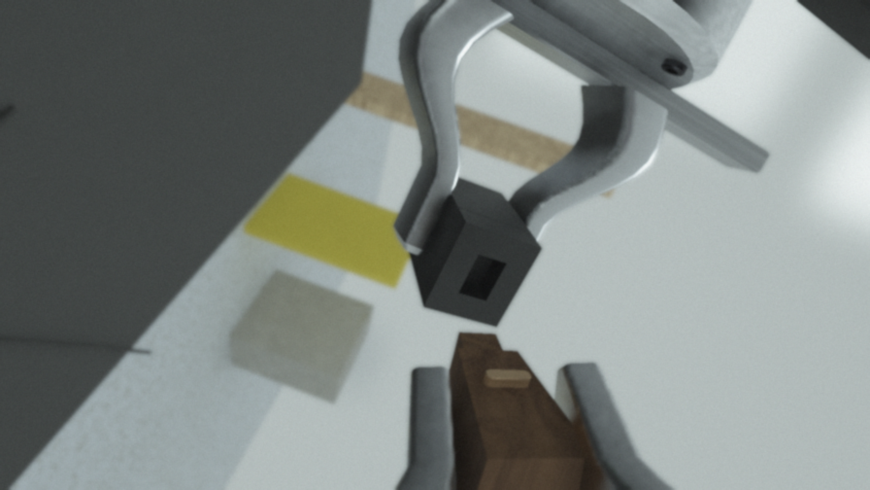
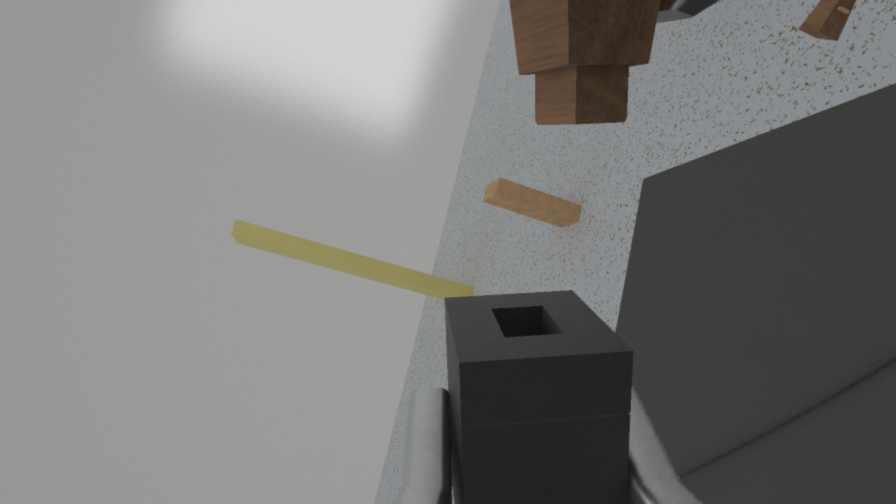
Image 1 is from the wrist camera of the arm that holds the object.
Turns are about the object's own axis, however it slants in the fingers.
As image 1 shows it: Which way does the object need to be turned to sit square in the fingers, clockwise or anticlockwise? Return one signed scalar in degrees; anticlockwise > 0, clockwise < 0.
12

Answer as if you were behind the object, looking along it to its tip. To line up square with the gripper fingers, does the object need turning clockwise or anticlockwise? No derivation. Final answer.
anticlockwise

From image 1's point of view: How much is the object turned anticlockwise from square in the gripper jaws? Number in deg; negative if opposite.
-12

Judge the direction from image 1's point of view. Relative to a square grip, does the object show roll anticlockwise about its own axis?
no
